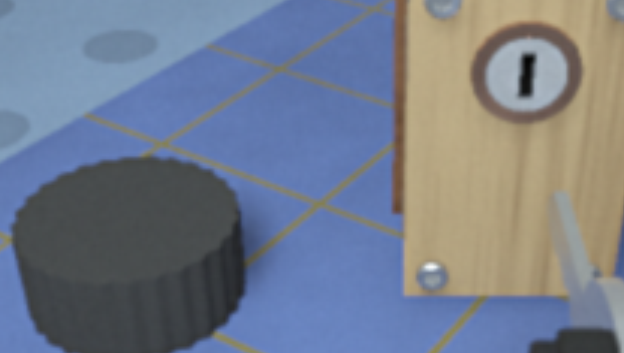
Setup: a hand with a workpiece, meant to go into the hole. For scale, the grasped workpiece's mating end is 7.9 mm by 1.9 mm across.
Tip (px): (554, 202)
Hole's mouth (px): (526, 75)
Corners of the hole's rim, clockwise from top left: (521, 52), (536, 52), (532, 97), (517, 97)
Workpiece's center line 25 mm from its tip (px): (587, 319)
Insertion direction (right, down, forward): [-0.02, -0.58, 0.81]
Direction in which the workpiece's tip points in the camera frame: [-0.06, -0.59, 0.81]
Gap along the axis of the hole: 39.8 mm
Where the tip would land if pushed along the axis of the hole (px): (527, 70)
